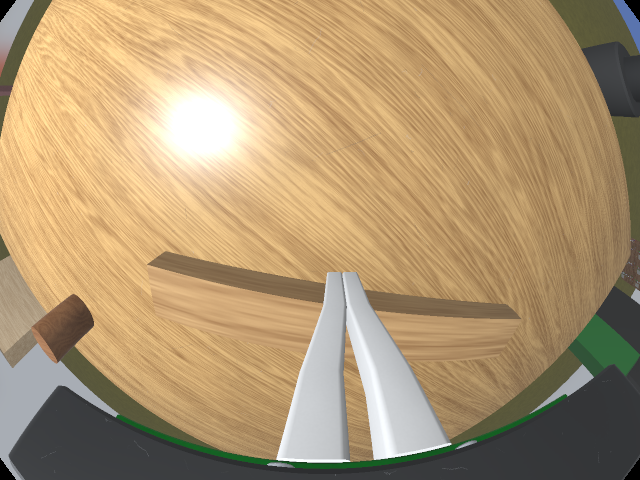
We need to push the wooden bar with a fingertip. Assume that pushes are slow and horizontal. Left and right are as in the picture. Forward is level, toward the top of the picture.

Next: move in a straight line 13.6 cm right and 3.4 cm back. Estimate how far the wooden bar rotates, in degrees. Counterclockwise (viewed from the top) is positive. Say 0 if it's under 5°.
0
